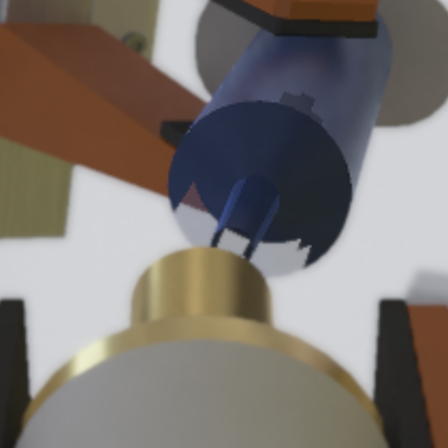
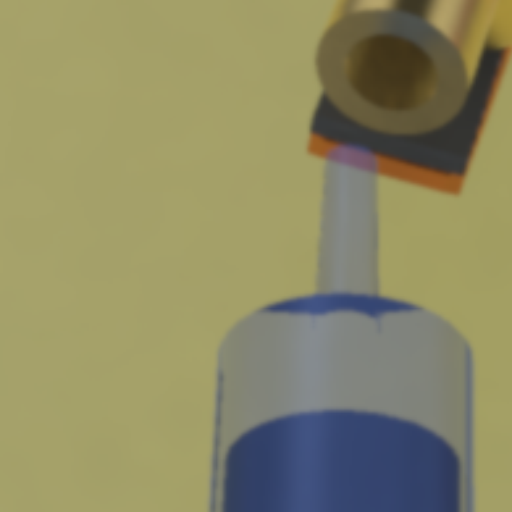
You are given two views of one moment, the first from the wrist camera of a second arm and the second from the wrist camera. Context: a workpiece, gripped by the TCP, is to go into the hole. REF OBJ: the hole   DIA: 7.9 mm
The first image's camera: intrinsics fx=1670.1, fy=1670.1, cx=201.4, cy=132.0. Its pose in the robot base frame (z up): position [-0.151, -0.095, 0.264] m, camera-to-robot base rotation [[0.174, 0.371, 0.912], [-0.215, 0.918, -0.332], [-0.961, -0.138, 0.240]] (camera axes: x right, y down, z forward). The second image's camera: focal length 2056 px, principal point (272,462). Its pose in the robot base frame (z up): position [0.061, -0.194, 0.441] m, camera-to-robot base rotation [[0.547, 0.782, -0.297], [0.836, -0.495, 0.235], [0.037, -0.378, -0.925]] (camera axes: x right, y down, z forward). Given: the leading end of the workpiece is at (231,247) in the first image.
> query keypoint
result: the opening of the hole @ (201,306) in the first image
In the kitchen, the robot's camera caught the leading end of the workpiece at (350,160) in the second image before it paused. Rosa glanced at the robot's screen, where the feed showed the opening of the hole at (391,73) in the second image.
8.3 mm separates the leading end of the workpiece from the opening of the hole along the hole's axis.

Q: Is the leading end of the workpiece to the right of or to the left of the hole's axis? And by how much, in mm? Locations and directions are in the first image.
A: right, 2.8 mm
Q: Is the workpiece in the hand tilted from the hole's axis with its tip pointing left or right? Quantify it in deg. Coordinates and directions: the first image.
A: left, 9 degrees
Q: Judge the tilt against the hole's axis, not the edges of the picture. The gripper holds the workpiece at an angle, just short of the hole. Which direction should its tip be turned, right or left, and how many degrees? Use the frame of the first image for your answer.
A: Right, 9 degrees
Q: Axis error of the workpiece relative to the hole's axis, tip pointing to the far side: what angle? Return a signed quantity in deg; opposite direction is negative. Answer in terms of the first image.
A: -15
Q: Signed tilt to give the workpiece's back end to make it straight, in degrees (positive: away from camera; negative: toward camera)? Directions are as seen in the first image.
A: -15°
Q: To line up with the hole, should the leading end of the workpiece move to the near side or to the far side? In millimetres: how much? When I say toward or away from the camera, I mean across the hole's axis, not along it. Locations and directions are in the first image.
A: far side, 0.9 mm
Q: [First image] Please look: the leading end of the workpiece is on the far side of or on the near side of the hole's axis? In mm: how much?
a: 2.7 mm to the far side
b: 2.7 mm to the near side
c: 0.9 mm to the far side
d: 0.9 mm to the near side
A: d
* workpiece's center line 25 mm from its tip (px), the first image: (266,175)
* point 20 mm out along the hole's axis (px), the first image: (201,192)
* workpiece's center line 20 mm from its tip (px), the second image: (345,374)
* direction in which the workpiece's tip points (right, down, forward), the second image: [0.04, -0.88, 0.47]
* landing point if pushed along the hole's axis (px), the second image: (374,95)
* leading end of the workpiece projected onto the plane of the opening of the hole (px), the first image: (233,298)
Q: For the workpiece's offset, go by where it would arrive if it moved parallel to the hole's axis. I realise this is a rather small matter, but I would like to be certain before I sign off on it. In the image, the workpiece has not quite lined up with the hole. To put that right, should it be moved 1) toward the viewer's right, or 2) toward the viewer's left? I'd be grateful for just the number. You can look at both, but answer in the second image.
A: 1
